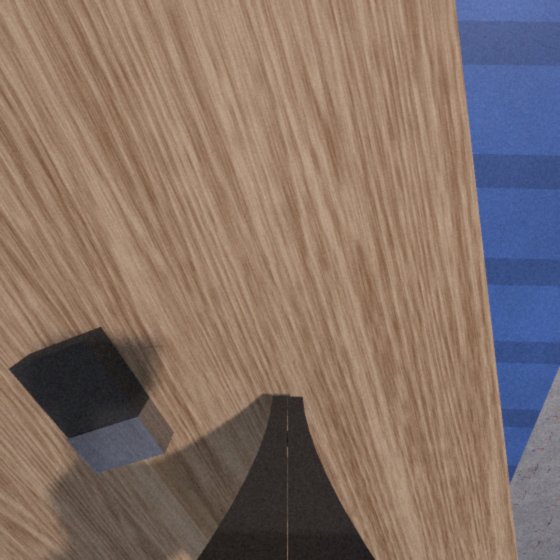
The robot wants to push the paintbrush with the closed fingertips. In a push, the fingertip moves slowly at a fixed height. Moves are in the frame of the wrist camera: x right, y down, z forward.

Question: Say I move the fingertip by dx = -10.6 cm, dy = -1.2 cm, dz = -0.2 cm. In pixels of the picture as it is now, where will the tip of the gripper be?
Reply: [66, 381]

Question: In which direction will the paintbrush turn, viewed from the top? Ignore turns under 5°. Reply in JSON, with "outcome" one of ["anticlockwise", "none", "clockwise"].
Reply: {"outcome": "anticlockwise"}

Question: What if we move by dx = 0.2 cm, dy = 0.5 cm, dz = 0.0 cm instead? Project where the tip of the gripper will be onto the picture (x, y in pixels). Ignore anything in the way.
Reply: [290, 415]
